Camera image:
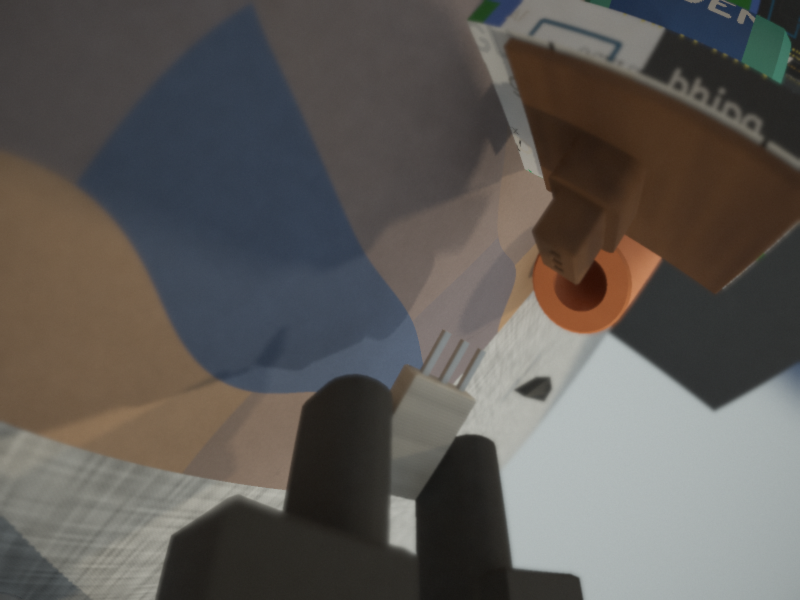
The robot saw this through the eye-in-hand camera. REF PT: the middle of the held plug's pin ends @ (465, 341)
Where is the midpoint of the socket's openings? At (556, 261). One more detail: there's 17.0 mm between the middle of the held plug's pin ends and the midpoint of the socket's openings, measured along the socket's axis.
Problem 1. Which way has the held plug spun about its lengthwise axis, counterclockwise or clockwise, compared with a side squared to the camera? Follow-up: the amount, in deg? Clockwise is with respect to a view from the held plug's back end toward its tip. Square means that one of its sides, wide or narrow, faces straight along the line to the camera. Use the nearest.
clockwise, 34 degrees
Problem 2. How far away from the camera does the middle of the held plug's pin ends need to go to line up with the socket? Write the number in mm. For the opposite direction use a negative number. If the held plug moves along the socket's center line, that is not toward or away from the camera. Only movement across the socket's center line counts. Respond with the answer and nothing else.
-1.6
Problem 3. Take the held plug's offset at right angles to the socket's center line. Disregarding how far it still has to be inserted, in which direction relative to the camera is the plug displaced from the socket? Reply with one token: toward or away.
away
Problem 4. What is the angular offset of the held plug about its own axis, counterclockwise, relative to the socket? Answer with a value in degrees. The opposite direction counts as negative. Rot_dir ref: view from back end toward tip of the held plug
38
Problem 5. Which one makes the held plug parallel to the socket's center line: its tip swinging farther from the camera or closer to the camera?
closer
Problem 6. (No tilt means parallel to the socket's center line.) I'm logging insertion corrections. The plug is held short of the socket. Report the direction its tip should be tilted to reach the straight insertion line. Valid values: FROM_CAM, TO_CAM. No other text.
TO_CAM
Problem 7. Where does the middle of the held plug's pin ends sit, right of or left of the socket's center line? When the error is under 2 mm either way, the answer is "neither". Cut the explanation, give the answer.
left
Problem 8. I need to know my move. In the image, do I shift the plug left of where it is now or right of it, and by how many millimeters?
Right of it, 4.2 mm
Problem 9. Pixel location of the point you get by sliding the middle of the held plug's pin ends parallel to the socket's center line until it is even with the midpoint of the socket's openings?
(531, 246)
